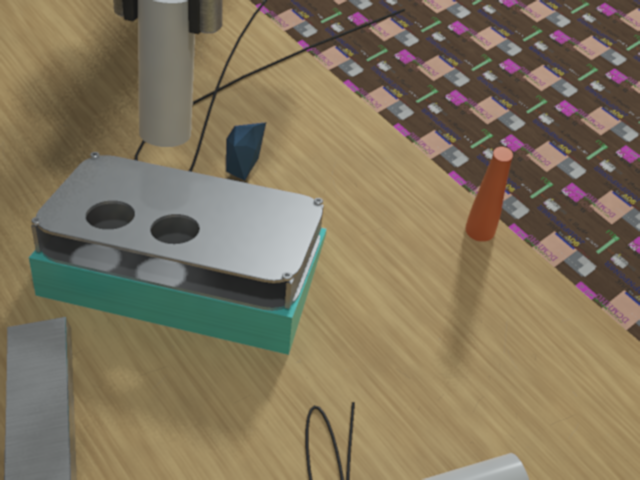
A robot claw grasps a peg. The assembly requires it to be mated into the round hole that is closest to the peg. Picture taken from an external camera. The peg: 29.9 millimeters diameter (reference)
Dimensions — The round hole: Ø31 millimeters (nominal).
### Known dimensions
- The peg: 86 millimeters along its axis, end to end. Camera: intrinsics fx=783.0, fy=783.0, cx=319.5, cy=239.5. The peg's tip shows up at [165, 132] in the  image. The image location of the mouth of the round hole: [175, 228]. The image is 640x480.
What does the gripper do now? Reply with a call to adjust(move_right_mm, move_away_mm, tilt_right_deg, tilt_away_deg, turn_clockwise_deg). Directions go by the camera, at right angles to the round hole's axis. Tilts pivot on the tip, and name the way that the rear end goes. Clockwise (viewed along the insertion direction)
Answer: adjust(3.2, -5.7, -3, 1, 0)
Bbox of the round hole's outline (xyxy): [150, 213, 199, 244]
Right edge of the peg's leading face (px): [190, 133]
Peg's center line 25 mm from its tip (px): [165, 95]
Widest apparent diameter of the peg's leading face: 52 px
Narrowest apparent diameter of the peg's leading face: 28 px
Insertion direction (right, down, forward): [-0.08, 0.78, 0.62]
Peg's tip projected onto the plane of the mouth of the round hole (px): [169, 223]
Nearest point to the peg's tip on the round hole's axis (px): [171, 137]
